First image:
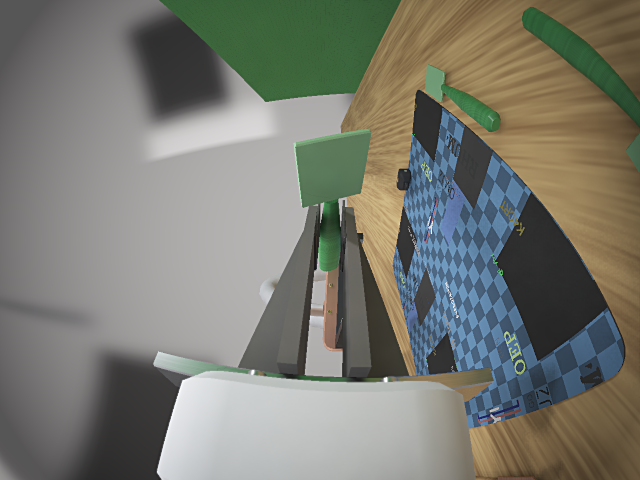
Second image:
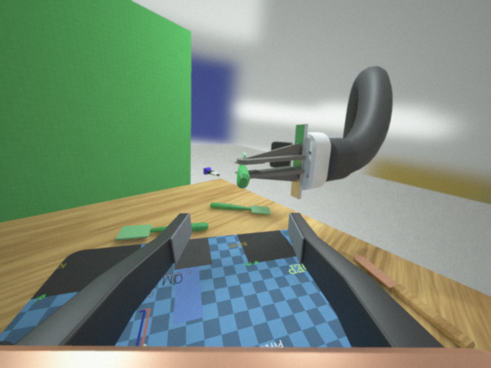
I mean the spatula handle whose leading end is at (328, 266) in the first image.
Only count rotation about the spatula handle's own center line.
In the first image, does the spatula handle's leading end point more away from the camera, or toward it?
Away
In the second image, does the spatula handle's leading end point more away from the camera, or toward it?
Toward
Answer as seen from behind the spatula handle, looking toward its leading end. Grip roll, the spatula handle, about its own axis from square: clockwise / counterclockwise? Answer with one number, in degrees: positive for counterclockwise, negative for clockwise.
20
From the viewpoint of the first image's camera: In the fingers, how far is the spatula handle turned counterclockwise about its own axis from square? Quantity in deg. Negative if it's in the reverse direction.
20
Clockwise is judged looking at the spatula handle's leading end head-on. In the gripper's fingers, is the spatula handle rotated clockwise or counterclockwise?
Clockwise
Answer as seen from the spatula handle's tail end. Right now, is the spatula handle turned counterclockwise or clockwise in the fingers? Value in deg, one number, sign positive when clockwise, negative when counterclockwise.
-20
